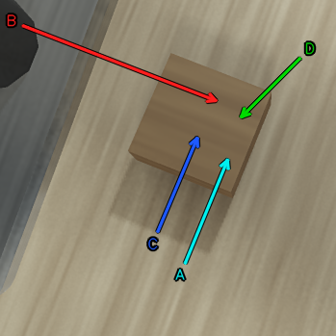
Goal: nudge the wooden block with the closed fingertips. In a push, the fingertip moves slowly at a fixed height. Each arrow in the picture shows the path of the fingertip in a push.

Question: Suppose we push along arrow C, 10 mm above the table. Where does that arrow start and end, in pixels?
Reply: From (157, 231) to (197, 138)

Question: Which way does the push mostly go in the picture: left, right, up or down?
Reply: up

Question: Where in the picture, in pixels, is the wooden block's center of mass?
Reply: (202, 126)

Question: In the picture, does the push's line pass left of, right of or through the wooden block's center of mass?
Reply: Through it

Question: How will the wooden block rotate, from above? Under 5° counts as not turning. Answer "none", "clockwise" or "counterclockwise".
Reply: none
